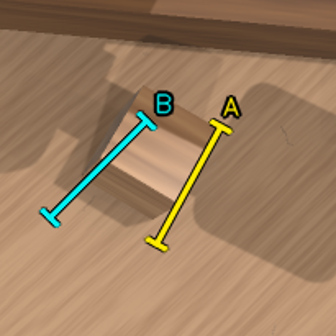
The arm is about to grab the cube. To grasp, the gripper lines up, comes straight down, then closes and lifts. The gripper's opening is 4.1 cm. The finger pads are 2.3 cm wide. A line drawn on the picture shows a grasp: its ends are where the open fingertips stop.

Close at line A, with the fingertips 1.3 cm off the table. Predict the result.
It's held firmly, and lifts cleanly.
